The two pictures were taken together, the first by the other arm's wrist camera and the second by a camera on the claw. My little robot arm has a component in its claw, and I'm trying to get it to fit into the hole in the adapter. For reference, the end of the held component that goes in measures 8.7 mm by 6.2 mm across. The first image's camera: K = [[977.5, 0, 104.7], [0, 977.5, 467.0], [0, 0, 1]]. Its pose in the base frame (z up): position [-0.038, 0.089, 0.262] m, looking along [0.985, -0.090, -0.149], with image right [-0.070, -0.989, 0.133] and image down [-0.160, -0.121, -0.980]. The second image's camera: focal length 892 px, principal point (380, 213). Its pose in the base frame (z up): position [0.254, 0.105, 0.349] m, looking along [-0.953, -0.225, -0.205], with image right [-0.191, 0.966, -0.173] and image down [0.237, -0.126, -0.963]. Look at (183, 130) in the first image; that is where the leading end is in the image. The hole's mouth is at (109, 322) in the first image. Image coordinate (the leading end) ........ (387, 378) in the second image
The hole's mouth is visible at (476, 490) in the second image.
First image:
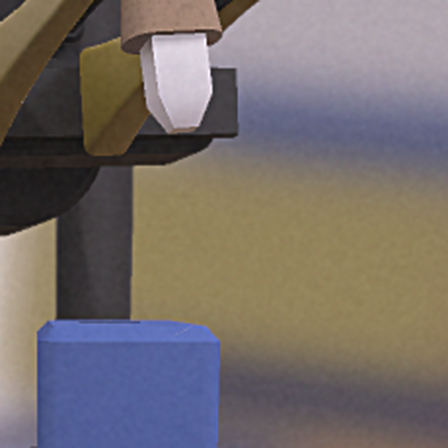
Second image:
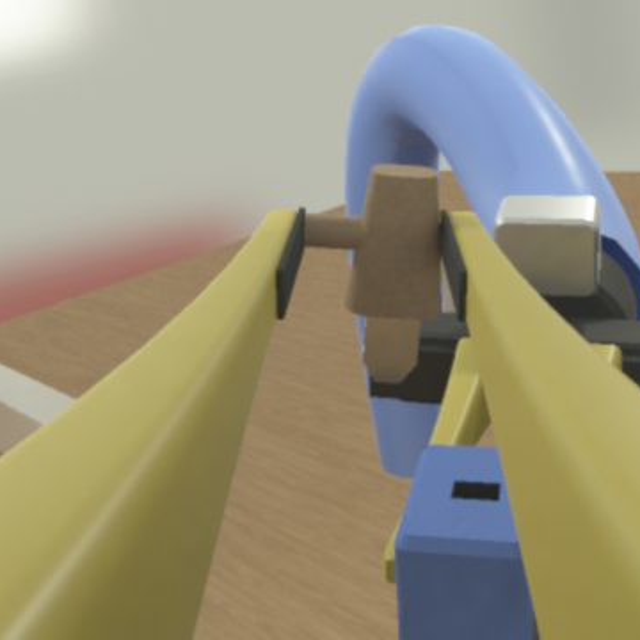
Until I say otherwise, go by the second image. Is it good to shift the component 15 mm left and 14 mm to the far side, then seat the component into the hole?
No. That move goes the wrong way. Tilt the component's back end 7.0° left and 6.7° to the far side, pivoting on its leading end. Roll it 11.2° clockwise, as seen from its back end. Shift the component 15 mm right and 14 mm to the far side. Then slide it straight in.
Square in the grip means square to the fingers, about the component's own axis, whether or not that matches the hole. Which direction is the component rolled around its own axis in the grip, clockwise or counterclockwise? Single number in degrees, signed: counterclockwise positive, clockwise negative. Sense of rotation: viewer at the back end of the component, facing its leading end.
-0.2
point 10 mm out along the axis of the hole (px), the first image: (109, 251)
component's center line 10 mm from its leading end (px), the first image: (174, 64)
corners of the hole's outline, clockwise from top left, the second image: (454, 480), (501, 483), (499, 501), (450, 498)
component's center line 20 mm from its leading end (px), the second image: (396, 267)
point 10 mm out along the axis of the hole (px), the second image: (474, 441)
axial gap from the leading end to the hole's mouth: 29 mm
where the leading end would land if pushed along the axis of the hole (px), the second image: (394, 536)
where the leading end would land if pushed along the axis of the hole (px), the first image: (179, 320)
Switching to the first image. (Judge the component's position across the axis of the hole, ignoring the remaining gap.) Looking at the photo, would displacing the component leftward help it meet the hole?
Yes
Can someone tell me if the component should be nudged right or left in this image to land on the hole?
It should be nudged left.
